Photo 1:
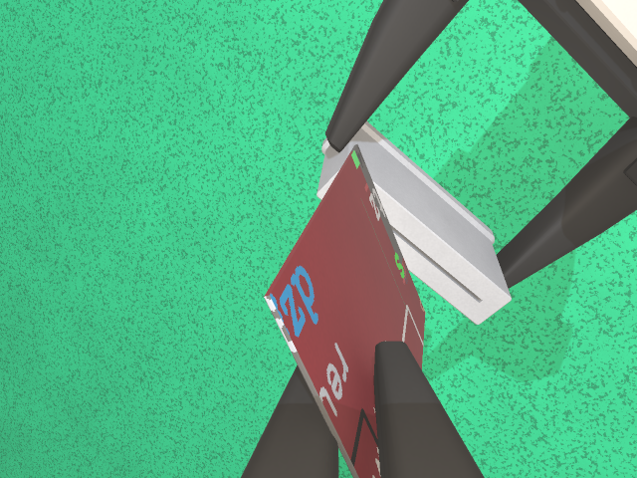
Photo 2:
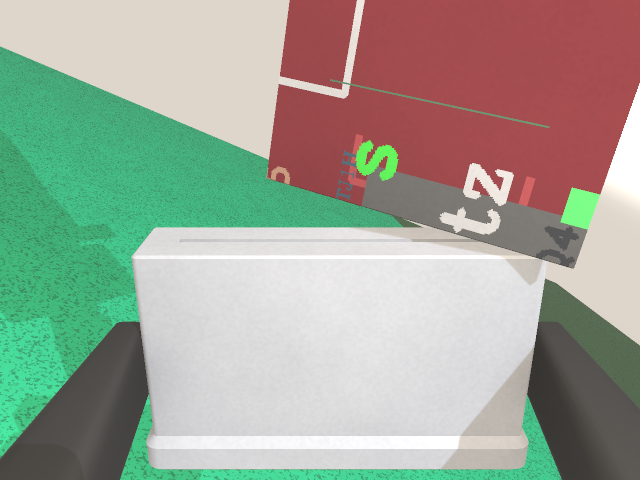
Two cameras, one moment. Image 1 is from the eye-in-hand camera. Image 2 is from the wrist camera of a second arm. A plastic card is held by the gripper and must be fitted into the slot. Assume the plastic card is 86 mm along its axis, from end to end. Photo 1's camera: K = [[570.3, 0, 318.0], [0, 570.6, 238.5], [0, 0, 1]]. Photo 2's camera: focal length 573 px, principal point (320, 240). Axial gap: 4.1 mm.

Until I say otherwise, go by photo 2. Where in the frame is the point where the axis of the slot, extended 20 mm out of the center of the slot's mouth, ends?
(340, 123)

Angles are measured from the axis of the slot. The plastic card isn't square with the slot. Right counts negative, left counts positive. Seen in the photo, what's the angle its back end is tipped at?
-9.2°

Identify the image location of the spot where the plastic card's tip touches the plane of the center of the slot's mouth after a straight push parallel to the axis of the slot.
(404, 241)

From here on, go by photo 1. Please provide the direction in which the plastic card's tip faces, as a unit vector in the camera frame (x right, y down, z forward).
[0.20, -0.39, 0.90]

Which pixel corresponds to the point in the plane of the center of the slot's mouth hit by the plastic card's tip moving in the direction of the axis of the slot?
(391, 225)

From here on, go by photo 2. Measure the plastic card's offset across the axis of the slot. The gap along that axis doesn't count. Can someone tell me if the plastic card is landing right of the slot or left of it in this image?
It's landing right of it.

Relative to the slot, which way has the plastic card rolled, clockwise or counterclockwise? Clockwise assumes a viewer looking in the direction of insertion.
Clockwise

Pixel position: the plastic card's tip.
(405, 218)

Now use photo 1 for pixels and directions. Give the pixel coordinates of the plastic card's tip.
(391, 232)

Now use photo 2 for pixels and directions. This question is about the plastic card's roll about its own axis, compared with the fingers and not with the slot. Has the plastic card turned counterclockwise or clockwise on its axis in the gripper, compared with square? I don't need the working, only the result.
Counterclockwise

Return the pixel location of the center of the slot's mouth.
(338, 240)

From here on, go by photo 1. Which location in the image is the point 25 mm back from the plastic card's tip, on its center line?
(383, 270)

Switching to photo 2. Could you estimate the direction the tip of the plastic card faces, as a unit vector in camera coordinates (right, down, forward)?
[-0.16, 0.92, 0.36]

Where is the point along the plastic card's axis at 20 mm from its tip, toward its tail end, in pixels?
(433, 99)

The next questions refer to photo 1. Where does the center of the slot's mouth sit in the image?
(417, 249)

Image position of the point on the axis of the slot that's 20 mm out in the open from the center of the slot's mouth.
(422, 288)
